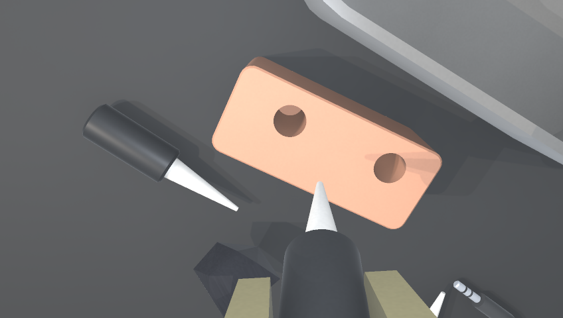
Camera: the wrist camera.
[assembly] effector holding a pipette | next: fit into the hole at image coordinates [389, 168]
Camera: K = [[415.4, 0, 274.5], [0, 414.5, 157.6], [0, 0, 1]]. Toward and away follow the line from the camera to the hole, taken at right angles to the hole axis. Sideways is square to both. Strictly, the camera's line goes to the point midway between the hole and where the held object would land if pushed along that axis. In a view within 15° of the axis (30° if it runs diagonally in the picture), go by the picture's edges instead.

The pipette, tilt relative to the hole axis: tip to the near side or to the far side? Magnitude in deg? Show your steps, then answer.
Tip at (319, 184)
30 mm back along its center line: (321, 250)
If it were straight, that would be at (329, 237)
The difference has a component of 10.5 px to the far side
At about 4.19 px/mm, that's 10.5 / 4.19 = 2.5 mm
Its back end leans asin(2.5 / 30) = 5° that way, so its tip points to the near side
Answer: near side, 5°
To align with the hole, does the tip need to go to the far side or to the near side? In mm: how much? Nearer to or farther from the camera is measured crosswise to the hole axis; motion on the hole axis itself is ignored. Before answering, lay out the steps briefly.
Tip at (319, 184), hole at (389, 168)
Gap along the axis ≈ 22.6 mm
Pushed straight in, it lands at (315, 158)
Its miss has a component of 37.0 px to the near side
Scale that way ≈ 2.82 px/mm
Offset = 37.0 / 2.82 = 13.1 mm
Answer: far side, 13.1 mm
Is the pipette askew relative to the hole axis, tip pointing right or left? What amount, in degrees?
right, 5°
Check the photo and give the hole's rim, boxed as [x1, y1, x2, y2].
[373, 153, 405, 183]
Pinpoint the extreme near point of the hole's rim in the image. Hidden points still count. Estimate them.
(384, 154)
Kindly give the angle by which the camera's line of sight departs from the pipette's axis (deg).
29°
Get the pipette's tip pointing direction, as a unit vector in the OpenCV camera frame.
[0.08, -0.42, 0.90]
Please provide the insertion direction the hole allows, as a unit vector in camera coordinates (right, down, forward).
[0.04, -0.32, 0.95]
